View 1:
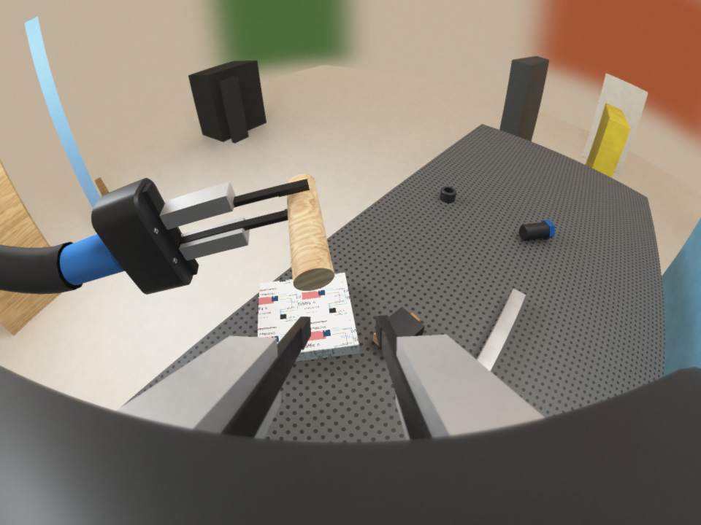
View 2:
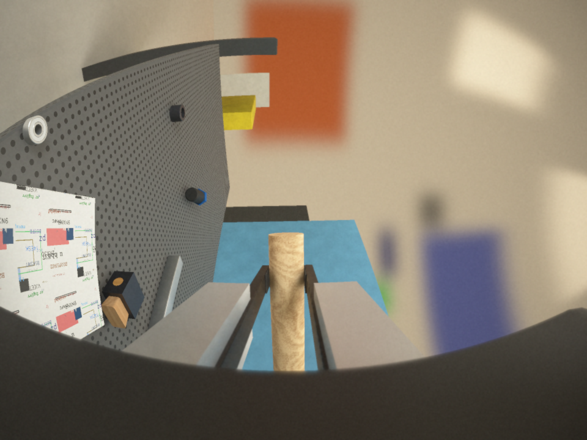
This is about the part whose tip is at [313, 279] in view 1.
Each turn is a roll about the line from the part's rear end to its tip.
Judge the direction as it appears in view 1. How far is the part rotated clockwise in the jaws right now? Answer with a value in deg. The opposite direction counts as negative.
-10.4
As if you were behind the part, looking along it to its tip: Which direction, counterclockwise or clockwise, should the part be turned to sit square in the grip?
Counterclockwise
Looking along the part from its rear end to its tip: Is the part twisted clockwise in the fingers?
Yes
